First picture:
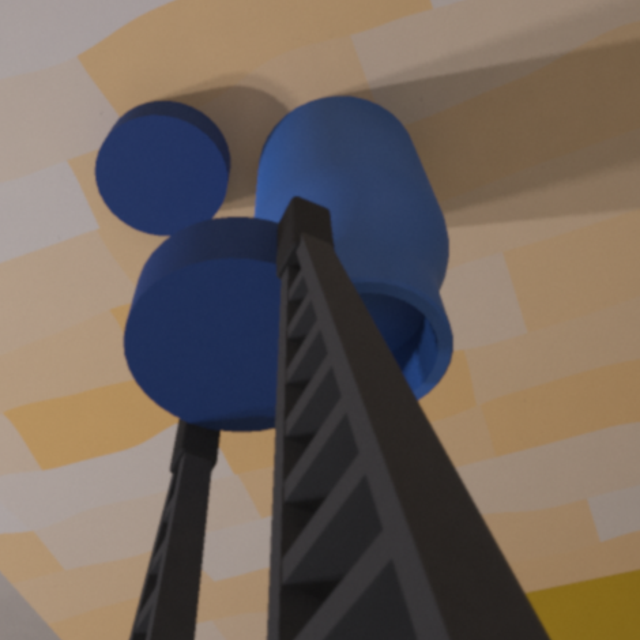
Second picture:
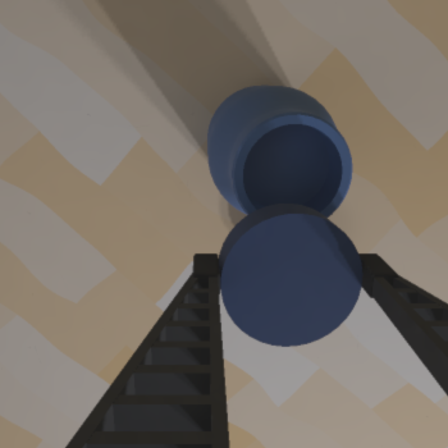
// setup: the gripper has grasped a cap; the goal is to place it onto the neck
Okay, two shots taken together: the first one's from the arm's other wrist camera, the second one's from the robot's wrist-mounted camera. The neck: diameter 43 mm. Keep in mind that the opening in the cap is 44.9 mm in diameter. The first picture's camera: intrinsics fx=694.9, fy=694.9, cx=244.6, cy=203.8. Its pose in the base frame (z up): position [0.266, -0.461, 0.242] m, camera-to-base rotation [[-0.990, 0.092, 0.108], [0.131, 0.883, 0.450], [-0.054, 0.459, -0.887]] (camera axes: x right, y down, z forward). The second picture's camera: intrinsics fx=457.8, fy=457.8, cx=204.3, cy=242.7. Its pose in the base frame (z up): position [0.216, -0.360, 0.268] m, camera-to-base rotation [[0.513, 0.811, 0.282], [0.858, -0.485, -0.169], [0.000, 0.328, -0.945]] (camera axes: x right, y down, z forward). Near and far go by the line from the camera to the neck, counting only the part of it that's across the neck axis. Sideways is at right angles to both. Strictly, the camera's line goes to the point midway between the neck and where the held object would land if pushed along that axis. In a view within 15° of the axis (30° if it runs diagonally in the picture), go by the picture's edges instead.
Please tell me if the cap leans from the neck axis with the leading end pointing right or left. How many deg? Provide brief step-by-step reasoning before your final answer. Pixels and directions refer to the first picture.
Leading end at (240, 304)
10 mm back along its center line: (238, 333)
If it were straight, that would be at (237, 331)
The difference has a component of 0.7 px right
At about 4.55 px/mm, that's 0.7 / 4.55 = 0.2 mm
Its rear end leans asin(0.2 / 10) = 1° that way, so its leading end points left
Final answer: left, 1°

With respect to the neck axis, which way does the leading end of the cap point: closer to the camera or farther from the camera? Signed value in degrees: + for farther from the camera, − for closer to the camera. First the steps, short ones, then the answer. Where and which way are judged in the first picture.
Leading end at (240, 304)
10 mm back along its center line: (238, 333)
If it were straight, that would be at (237, 331)
The difference has a component of 1.9 px farther from the camera
At about 3.68 px/mm, that's 1.9 / 3.68 = 0.5 mm
Its rear end leans asin(0.5 / 10) = 3° that way, so its leading end points closer to the camera
Final answer: -3

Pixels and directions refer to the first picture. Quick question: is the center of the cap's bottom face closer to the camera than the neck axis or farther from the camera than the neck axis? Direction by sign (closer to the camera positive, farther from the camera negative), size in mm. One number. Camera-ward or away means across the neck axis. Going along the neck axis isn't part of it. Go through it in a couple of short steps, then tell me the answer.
The first picture: leading end at (240, 304), neck at (364, 352)
The second picture: leading end at (282, 266), neck at (292, 174)
Let g be the gap along the axis, d the offset away from the first picture's camera, and s the offset to the right in the first picture
s ≈ -29.1 mm
In the first picture it looks -14.0 mm out along the axis: 0.64 g + 0.76 d + 0.1 s = -14.0
In the second picture it looks -25.7 mm across the axis (right is positive): 0.95 d + 0.32 s = -25.7
Solving: g = 3.2 mm, d = -17.3 mm
Final answer: 17.3
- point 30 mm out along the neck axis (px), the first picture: (379, 447)
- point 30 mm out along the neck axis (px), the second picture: (311, 194)
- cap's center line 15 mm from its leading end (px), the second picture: (291, 282)
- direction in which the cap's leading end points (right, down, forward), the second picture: [-0.04, -0.29, 0.96]
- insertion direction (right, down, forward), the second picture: [0.00, -0.33, 0.94]
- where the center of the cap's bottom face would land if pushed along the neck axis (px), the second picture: (280, 263)
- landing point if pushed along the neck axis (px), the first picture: (241, 296)

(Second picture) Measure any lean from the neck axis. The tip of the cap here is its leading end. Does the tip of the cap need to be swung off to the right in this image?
Yes.

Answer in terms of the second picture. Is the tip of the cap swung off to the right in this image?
No.
